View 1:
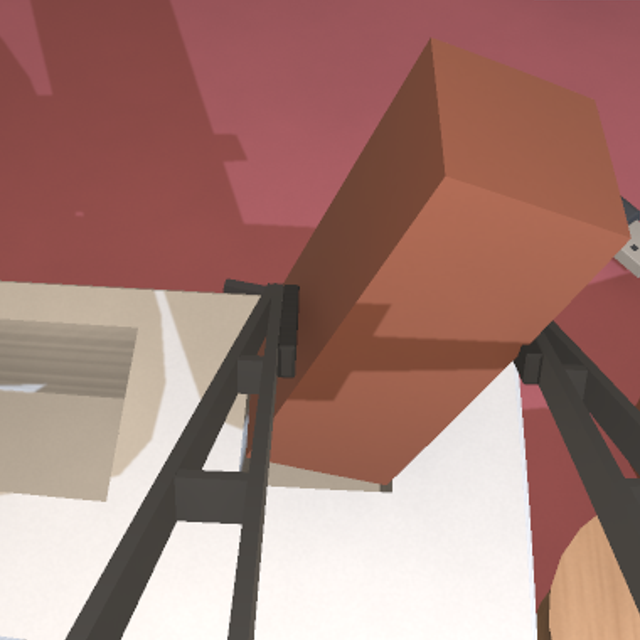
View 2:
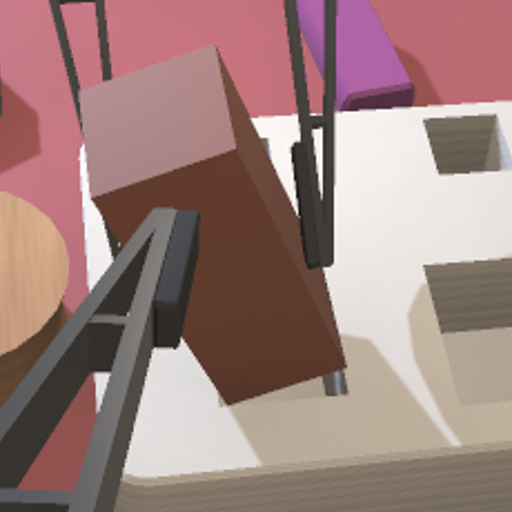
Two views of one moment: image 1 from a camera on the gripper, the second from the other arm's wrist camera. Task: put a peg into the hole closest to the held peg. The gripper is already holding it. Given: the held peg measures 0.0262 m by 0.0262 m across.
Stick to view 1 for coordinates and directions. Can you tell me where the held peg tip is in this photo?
(319, 407)
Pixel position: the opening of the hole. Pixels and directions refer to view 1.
(318, 422)
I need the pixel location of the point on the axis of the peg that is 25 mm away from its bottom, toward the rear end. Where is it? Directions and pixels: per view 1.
(377, 332)
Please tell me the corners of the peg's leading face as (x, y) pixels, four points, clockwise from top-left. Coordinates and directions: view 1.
(254, 331), (384, 363), (386, 485), (245, 457)
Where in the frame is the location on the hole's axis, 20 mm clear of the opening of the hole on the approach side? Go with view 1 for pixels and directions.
(322, 361)
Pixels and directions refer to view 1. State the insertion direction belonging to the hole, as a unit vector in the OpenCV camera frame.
[-0.03, 0.62, 0.79]
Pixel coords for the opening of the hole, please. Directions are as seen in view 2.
(275, 347)
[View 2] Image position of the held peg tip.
(276, 336)
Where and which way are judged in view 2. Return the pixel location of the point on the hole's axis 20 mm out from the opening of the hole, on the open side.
(279, 290)
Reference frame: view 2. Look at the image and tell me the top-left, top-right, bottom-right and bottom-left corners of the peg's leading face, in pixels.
(210, 306), (323, 269), (347, 367), (227, 406)
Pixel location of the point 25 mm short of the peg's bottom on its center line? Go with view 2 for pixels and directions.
(239, 270)
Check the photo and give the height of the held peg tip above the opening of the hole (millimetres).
4.7 mm
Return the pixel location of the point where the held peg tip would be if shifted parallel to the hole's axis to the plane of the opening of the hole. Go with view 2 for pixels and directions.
(275, 349)
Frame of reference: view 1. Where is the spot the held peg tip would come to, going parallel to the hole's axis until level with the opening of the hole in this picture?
(318, 420)
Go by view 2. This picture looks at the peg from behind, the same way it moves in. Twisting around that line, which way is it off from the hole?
Counterclockwise.
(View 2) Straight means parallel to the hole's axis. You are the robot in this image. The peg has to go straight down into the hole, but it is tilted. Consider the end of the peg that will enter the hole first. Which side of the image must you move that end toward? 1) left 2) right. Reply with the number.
1
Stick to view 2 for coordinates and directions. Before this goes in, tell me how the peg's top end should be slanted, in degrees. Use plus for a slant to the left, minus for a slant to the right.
-19°
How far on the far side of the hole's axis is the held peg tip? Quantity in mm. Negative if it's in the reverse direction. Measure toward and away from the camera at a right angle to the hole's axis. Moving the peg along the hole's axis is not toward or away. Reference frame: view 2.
-0.4
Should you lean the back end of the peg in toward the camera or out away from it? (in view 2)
away
